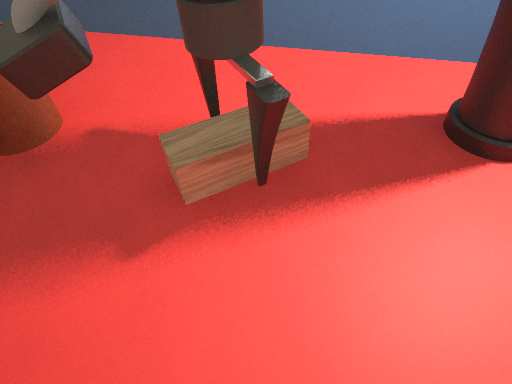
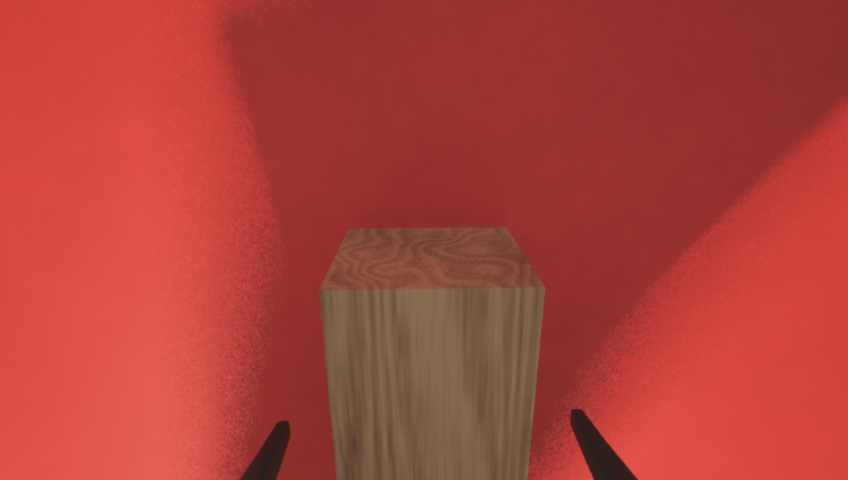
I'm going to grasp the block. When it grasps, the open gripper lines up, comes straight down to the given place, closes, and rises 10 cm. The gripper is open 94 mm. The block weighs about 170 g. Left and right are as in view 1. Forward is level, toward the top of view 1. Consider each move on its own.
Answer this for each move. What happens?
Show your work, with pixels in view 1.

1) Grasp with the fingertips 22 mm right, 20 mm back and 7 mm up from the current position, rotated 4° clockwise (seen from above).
Open fingertips: (240, 132) and (285, 195)
Their height above the table: 22 mm
Way in: a finger hits the block at (239, 110).
Answer: A finger hits the block on the way in.

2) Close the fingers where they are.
Open fingertips: (217, 128) and (261, 183)
Their height above the table: 14 mm
Way in: clear.
The fingers overlap it by 30 mm from their tips.
Width at the pads: 50 mm
Once gripped, the pads press on it head-on.
Weight: about 170 g
Center of mass: (237, 146), 1 mm horizontally from the middle of where it's gripped
The pads can hold that.
Answer: It's held firmly, and lifts cleanly.

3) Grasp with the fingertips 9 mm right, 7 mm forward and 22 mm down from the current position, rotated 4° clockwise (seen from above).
Open fingertips: (232, 138) and (269, 195)
Their height above the table: -7 mm
Way in: a finger hits the table at (233, 132).
Answer: A finger hits the table on the way in.

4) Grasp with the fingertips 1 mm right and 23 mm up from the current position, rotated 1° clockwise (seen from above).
Open fingertips: (217, 109) and (260, 165)
Their height above the table: 37 mm
Way in: clear.
The fingers overlap it by 8 mm from their tips.
Width at the pads: 49 mm
Once gripped, the pads press on it head-on.
Weight: about 170 g
Center of mass: (237, 146), 3 mm horizontally from the middle of where it's gripped
The pads can hold that.
Answer: It's held firmly, and lifts cleanly.

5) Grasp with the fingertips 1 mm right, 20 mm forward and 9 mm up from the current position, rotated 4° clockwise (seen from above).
Open fingertips: (222, 108) and (258, 161)
Their height above the table: 23 mm
Way in: clear.
The fingers overlap it by 22 mm from their tips.
Width at the pads: 50 mm
Once gripped, the pads press on it about 5° from head-on.
Weight: about 170 g
Center of mass: (237, 146), 9 mm horizontally from the middle of where it's gripped
The pads can hold that.
Answer: It's held firmly, and lifts cleanly.
